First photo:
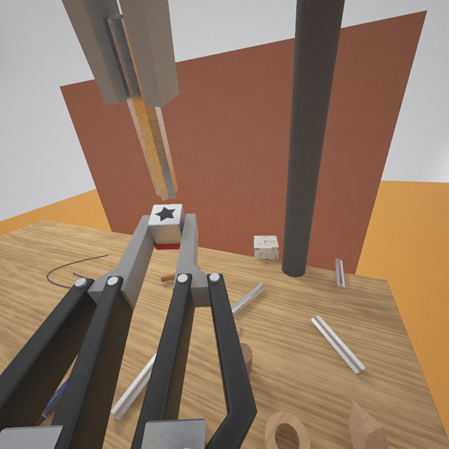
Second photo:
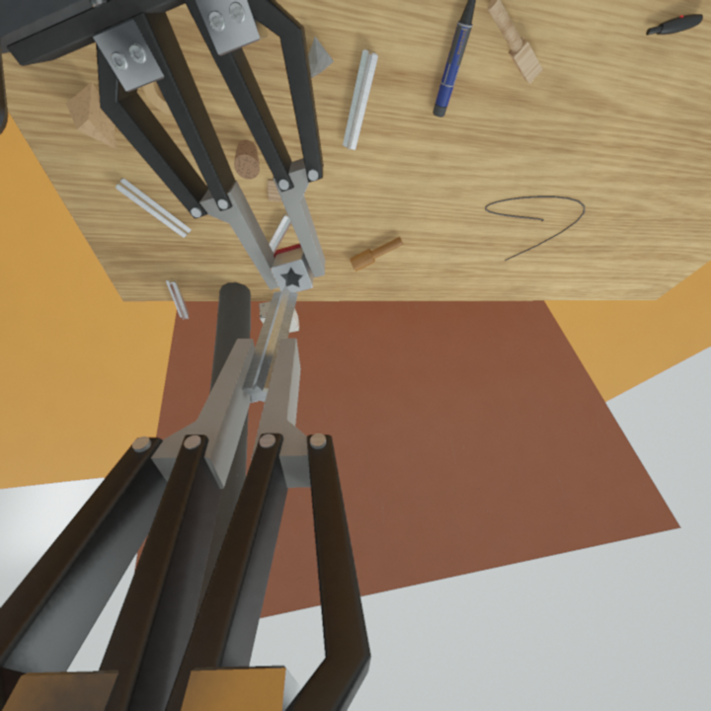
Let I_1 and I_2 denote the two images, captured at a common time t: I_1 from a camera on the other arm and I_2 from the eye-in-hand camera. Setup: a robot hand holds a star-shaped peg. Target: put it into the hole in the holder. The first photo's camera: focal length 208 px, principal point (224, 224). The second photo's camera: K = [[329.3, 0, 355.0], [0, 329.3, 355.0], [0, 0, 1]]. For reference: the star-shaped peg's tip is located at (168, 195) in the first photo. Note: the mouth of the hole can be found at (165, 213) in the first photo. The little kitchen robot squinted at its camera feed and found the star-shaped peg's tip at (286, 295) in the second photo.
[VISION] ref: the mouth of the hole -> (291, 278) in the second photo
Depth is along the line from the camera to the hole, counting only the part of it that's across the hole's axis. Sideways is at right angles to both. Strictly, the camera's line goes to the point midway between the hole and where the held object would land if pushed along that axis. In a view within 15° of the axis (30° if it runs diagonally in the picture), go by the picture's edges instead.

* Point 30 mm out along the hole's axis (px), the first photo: (153, 173)
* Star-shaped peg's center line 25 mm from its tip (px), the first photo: (158, 158)
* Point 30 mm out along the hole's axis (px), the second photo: (284, 304)
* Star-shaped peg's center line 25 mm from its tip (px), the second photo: (279, 319)
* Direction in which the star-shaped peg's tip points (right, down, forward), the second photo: [-0.02, -0.64, 0.77]
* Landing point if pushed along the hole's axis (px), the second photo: (289, 285)
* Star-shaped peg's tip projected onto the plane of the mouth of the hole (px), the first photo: (172, 209)
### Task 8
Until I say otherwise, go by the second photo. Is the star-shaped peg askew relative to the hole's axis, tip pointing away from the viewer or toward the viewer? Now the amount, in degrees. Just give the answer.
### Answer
0 deg
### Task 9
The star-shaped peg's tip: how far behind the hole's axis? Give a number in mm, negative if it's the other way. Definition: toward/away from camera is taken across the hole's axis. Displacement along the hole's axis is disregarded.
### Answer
5.3
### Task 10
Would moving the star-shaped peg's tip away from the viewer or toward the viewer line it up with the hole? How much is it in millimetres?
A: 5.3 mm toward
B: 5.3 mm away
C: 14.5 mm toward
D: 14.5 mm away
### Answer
A
